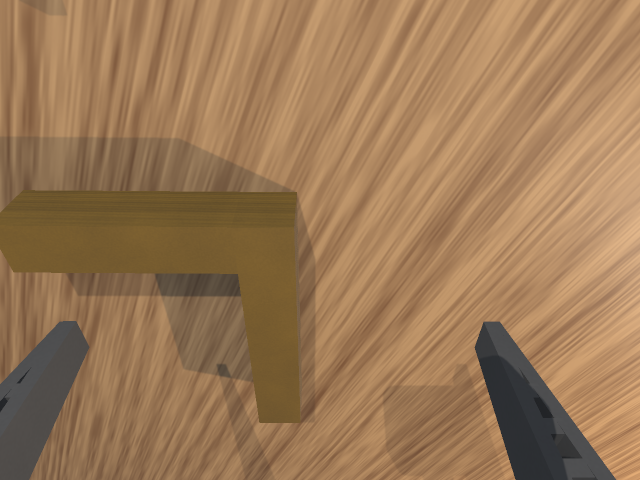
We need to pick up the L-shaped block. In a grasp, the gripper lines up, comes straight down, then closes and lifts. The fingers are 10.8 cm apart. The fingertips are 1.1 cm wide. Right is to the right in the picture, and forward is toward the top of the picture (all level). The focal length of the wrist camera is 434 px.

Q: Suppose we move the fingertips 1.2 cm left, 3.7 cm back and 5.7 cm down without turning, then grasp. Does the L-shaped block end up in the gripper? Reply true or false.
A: true

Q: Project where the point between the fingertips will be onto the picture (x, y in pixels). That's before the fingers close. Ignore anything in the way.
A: (267, 286)

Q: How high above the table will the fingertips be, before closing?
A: 1.0 cm
